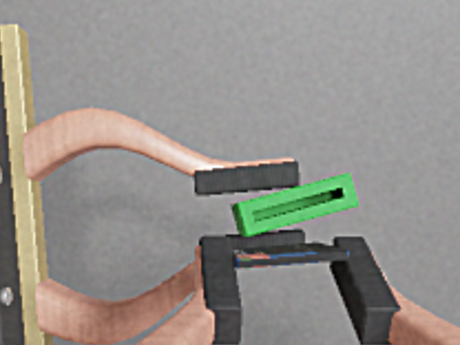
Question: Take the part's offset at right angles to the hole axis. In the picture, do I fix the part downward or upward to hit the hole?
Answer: Fix it upward in the picture.
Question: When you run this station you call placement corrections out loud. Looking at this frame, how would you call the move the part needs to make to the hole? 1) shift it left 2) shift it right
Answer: 2
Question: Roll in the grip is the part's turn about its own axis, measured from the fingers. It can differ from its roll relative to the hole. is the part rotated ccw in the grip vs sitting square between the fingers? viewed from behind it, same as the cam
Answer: yes
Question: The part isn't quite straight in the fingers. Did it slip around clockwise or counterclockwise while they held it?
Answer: It slipped around counterclockwise, 5 degrees.
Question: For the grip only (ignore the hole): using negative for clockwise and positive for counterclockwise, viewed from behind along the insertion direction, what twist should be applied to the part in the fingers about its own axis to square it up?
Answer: -5°
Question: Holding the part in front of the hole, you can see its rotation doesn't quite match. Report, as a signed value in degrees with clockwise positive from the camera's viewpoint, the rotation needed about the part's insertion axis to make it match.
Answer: -11 degrees
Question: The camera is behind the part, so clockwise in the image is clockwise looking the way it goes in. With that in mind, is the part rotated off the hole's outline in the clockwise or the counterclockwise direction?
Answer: It's rotated off in the clockwise direction.
